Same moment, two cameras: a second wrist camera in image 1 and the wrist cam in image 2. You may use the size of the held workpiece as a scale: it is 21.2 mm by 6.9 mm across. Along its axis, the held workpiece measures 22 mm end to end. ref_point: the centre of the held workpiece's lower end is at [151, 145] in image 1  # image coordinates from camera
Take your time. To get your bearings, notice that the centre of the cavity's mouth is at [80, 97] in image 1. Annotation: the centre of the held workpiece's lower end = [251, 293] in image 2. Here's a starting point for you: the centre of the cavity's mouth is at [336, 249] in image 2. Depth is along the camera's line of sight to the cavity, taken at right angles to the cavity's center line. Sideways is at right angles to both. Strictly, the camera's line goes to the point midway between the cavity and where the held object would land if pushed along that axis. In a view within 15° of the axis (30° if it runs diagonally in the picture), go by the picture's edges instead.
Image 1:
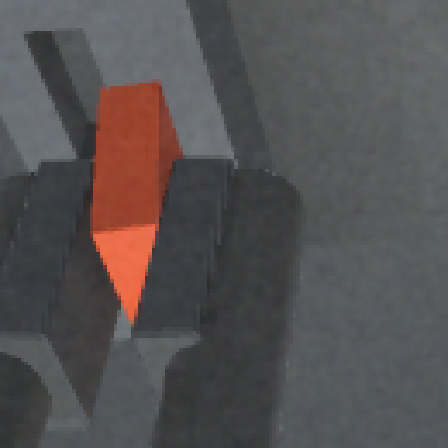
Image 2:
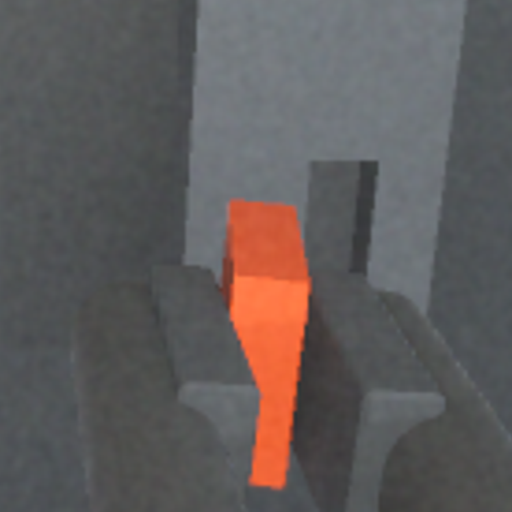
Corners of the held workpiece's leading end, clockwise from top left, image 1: [100, 87], [159, 79], [197, 197], [144, 204]
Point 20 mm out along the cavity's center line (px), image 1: [45, 208]
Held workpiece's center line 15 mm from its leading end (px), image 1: [148, 238]
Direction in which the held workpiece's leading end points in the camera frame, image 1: [-0.15, -0.75, 0.64]
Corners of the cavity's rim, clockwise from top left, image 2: [310, 160], [378, 161], [360, 334], [295, 333]
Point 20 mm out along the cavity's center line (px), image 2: [378, 331]
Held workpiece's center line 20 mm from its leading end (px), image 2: [258, 374]
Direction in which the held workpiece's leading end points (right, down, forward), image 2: [0.19, -0.28, 0.94]
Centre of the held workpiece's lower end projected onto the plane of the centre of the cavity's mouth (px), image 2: [237, 251]
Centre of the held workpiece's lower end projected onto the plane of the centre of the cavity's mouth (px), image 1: [165, 88]

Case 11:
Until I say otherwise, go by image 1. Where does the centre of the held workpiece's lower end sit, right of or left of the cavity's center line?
Right

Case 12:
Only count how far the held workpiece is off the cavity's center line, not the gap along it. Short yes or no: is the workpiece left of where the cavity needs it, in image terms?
No

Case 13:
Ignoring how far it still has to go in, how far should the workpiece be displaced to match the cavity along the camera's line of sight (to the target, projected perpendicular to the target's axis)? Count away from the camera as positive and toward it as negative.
+5.7 mm

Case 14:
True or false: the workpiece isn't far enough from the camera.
True

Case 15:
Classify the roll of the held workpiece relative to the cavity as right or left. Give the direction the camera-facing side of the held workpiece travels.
Right

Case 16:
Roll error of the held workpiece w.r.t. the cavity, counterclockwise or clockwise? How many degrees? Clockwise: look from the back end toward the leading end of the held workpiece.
Clockwise, 2.4°

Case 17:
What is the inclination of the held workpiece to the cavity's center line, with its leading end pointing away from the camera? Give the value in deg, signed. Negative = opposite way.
0.0

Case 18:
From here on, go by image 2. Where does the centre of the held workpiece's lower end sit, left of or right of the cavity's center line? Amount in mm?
Left, 10.5 mm

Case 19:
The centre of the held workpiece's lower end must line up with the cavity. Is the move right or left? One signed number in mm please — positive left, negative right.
-10.5
